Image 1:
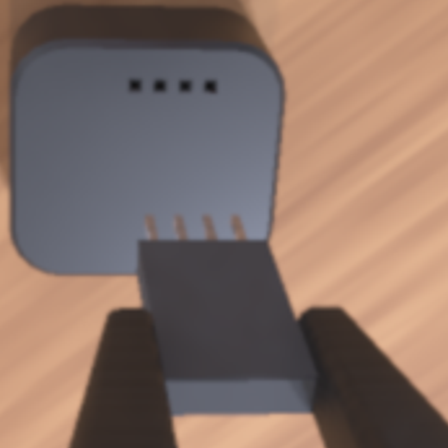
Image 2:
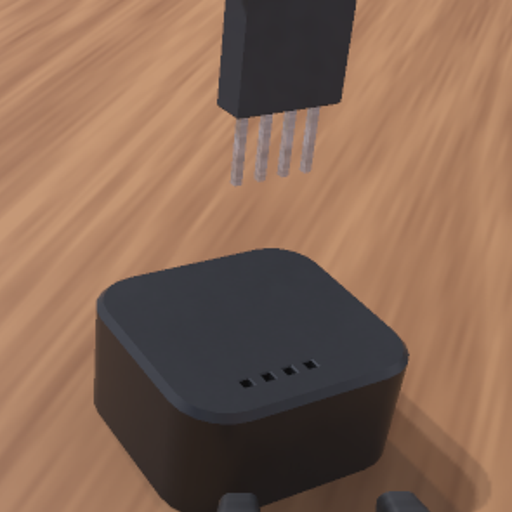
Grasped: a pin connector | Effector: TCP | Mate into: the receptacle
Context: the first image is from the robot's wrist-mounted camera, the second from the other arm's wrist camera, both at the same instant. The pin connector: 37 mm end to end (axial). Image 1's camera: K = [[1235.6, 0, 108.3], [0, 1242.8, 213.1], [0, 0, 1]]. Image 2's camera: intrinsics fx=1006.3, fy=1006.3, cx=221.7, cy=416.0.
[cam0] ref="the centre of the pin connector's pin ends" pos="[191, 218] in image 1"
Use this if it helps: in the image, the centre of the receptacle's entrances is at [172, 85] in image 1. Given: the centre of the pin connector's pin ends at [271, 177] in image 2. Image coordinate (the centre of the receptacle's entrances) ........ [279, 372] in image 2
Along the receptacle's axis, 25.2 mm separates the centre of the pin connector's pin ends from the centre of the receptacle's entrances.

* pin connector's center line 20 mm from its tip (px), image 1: [214, 304]
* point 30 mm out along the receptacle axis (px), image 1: [201, 170]
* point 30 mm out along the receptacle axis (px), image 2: [315, 171]
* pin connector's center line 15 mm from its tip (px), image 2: [285, 57]
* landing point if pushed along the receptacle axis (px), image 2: [247, 339]
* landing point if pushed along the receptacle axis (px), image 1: [169, 142]

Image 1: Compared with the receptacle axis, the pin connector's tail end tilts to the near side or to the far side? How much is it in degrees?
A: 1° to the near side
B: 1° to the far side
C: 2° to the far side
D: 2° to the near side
C

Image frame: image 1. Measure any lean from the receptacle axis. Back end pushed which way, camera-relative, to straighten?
Toward the camera.

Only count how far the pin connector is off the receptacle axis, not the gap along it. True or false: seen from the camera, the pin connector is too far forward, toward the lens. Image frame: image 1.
False

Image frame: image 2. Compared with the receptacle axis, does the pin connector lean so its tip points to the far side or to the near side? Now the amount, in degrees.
near side, 2°

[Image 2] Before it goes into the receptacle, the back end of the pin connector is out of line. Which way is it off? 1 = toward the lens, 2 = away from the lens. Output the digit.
2
